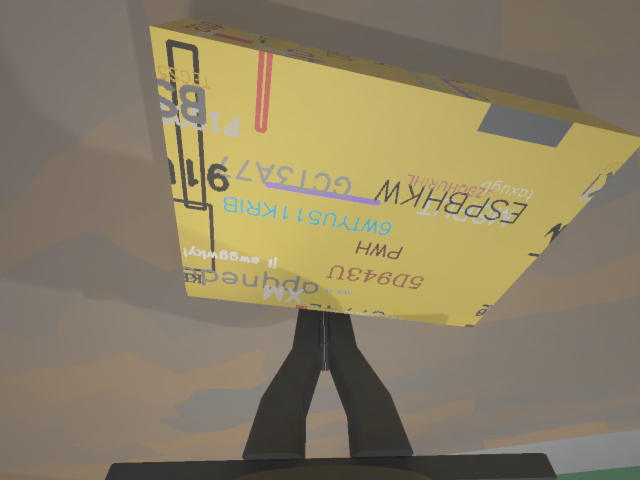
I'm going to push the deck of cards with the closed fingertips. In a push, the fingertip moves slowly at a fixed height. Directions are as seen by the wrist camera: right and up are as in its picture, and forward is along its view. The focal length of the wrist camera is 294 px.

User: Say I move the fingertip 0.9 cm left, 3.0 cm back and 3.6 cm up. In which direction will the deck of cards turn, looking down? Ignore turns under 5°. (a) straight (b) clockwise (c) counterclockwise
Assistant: b

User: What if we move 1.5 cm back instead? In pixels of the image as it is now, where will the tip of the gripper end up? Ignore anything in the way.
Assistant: (324, 327)

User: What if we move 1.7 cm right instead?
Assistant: (362, 317)
